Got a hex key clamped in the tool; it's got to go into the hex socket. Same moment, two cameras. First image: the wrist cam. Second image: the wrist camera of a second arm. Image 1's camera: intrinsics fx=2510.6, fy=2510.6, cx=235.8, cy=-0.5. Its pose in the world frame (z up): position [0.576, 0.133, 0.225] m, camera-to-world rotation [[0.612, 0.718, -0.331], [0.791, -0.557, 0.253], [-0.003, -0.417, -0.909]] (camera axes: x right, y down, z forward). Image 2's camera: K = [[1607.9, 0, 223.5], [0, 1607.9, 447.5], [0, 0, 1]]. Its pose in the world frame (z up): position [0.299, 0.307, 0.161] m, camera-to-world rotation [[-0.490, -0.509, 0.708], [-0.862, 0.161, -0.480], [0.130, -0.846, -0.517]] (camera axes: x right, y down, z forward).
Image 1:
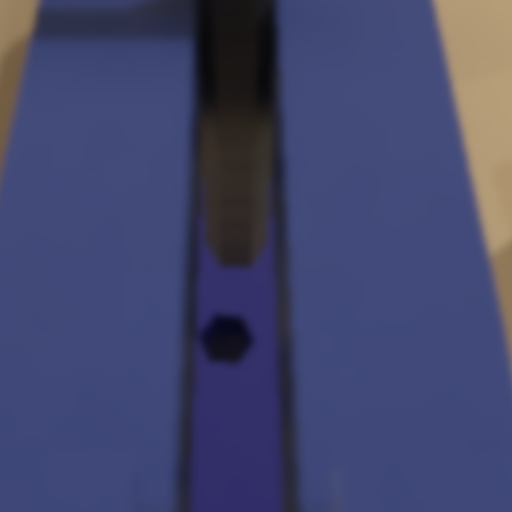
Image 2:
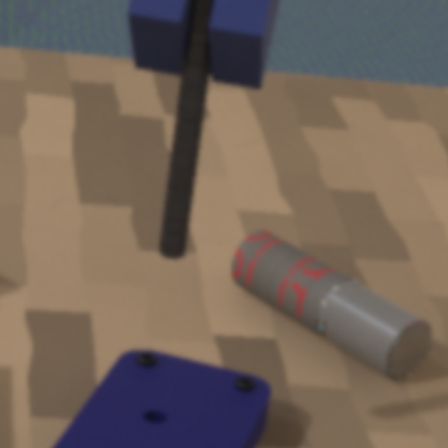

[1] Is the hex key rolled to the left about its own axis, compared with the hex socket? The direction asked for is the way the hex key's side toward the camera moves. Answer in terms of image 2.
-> No
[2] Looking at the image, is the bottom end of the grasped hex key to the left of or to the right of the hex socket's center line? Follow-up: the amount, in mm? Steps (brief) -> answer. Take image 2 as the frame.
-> Leading end at [171, 255], hex socket at [155, 417]
Gap along the axis ≈ 32.3 mm
Pushed straight in, it lands at [152, 410]
Its miss has a component of 3.8 px to the left
Scale that way ≈ 5.31 px/mm
Offset = 3.8 / 5.31 = 0.7 mm
Answer: 0.7 mm left
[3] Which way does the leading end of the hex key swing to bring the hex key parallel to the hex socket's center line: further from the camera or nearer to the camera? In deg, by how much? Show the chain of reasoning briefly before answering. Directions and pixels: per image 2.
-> Leading end at [171, 255]
30 mm back along its center line: [193, 90]
If it were straight, that would be at [191, 94]
The difference has a component of 4.5 px further from the camera
At about 1.96 px/mm, that's 4.5 / 1.96 = 2.3 mm
Its top leans asin(2.3 / 30) = 4° that way, so its leading end points nearer to the camera
Answer: 4° further
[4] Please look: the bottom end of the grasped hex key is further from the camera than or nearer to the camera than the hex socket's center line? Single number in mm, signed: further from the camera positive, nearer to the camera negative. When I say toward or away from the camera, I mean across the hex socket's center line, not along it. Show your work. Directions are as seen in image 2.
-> Image 2: leading end at [171, 255], hex socket at [155, 417]
Image 1: leading end at [236, 242], hex socket at [226, 338]
Let g be the gap along the axis, d the offset away from image 2's camera, and s the offset to the right in image 2
s ≈ -0.7 mm
In image 2 it looks 29.0 mm out along the axis: 0.86 g + 0.51 d = 29.0
In image 1 it looks 7.4 mm out along the axis: 0.29 g - 0.95 d - 0.09 s = 7.4
Solving: g = 32.4 mm, d = 2.2 mm
Answer: 2.2
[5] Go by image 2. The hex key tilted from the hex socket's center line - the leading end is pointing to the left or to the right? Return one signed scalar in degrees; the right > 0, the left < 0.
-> 0
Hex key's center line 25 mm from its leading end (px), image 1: [236, 148]
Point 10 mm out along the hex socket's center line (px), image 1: [225, 304]
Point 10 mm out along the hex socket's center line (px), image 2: [161, 370]
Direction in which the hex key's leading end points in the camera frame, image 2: [-0.14, 0.88, 0.45]
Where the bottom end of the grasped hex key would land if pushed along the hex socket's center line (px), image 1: [237, 362]
